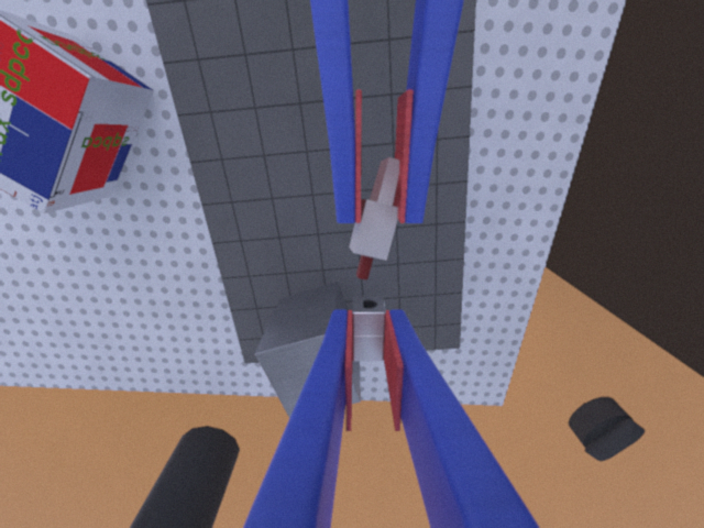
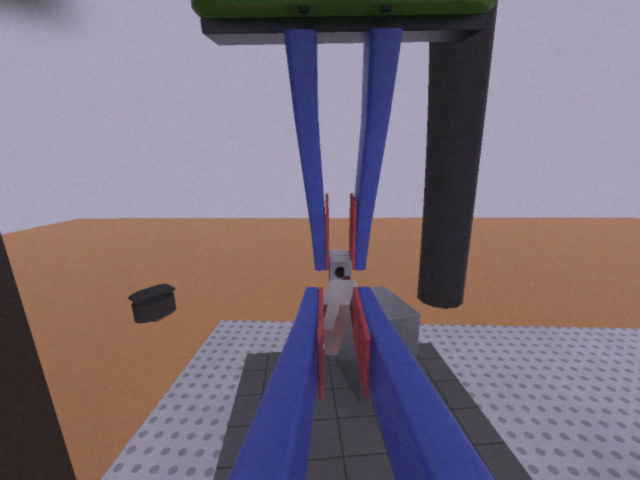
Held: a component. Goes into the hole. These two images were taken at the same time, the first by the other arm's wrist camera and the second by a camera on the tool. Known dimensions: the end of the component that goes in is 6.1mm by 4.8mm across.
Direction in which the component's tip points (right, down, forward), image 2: [0.24, -0.44, 0.86]
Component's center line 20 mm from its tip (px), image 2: [341, 302]
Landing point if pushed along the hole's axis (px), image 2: [346, 272]

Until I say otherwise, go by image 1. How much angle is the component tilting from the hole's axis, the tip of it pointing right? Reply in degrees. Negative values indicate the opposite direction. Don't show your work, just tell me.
-13.4

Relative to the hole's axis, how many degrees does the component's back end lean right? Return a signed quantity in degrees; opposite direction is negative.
13.4
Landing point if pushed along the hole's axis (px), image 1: [360, 304]

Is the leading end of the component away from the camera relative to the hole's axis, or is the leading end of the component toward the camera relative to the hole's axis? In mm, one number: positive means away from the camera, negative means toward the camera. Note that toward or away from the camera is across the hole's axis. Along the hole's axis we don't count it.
-0.3
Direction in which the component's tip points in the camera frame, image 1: [-0.24, 0.95, 0.18]
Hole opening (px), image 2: [340, 272]
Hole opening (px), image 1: [368, 304]

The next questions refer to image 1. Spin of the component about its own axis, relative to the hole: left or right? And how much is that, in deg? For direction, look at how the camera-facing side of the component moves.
6.5 degrees right
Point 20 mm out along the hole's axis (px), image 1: [369, 260]
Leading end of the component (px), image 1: [360, 277]
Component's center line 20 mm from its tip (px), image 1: [373, 229]

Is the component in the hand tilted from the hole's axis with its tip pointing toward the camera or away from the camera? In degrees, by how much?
13.1 degrees toward
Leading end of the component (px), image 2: [347, 279]

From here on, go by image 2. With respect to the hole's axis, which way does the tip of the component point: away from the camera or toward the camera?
Toward

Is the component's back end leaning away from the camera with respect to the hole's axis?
Yes

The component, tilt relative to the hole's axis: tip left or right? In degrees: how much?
15.9 degrees right
